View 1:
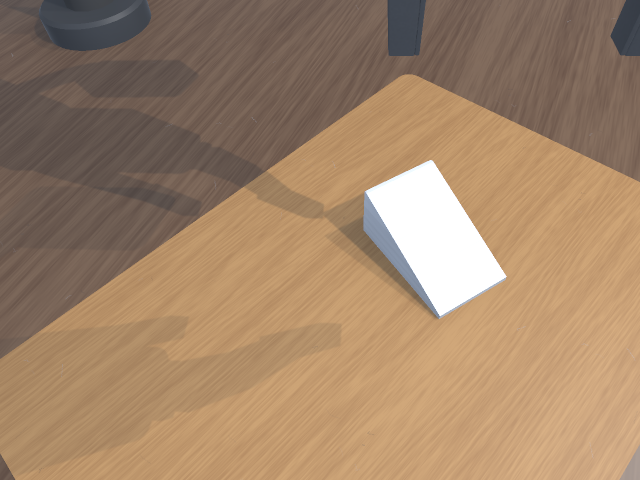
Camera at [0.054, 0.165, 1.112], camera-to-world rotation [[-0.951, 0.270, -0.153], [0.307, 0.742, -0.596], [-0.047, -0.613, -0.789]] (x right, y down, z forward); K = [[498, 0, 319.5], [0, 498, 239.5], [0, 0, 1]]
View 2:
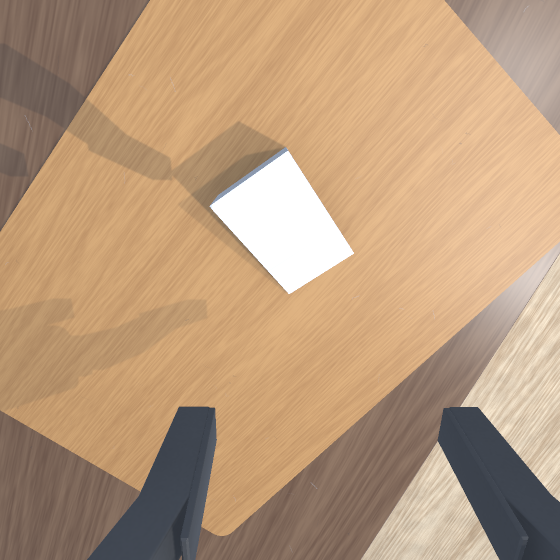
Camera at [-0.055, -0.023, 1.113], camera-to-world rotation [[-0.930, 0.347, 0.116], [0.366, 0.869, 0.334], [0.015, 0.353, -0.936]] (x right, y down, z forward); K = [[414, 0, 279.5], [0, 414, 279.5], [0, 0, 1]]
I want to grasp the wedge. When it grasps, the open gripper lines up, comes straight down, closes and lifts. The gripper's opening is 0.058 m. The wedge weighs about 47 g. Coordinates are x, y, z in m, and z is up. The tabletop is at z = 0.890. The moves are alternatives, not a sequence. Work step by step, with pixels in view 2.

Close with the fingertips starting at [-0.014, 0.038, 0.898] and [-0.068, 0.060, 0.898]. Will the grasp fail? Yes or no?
Open fingertips: [246, 264] and [352, 265]
Their height above the table: 0.008 m
Way in: clear.
The fingers overlap it by 0.008 m from their tips.
They meet a corner or a slope.
That's too steep for friction to hold.
Answer: Yes

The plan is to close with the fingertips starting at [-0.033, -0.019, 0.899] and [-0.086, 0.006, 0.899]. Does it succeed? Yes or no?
Open fingertips: [236, 149] and [352, 157]
Their height above the table: 0.009 m
Way in: clear.
The fingers overlap it by 0.023 m from their tips.
They meet a corner or a slope.
That's too steep for friction to hold.
Answer: No
